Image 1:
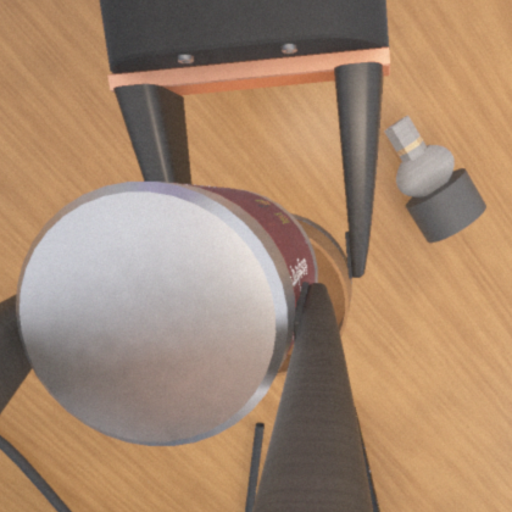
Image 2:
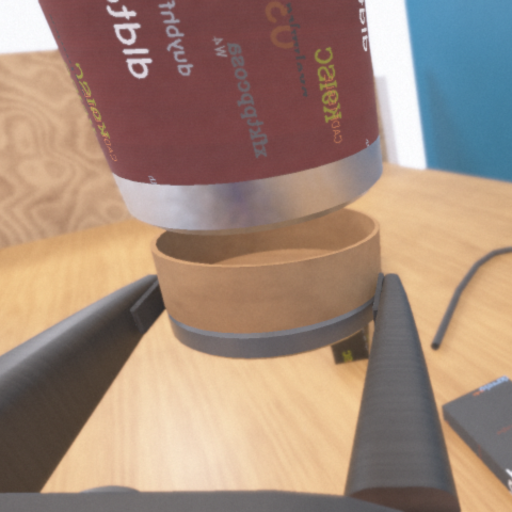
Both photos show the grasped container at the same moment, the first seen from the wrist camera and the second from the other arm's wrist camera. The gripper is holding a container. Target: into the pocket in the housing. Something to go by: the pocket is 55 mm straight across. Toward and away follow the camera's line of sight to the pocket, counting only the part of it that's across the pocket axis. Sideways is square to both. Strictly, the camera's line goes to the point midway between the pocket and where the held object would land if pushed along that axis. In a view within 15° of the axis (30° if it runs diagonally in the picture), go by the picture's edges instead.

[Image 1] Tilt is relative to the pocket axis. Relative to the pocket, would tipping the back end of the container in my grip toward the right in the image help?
No
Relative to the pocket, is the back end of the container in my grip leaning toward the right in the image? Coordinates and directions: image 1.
Yes
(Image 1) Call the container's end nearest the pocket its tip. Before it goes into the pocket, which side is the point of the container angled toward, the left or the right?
It's angled toward the left.
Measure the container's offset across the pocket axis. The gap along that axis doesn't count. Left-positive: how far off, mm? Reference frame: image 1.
7 mm
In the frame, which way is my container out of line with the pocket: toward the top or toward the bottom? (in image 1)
top
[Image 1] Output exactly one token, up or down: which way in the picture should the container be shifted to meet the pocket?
down
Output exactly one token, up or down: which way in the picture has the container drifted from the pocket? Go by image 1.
up
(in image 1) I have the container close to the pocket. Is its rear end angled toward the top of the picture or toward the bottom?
Top
